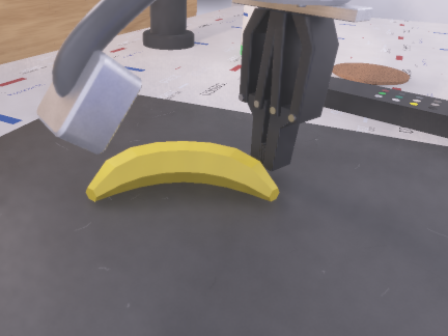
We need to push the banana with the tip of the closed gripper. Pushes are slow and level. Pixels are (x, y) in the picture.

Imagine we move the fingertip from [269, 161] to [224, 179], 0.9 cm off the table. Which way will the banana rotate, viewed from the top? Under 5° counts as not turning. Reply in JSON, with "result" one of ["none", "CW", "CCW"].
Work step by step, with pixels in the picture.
In the picture, it goes mostly left.
The center of mass is at [183, 167].
The push's line passes below the center of mass.
Pushing left, below the center of mass, turns it clockwise.
Answer: {"result": "CW"}
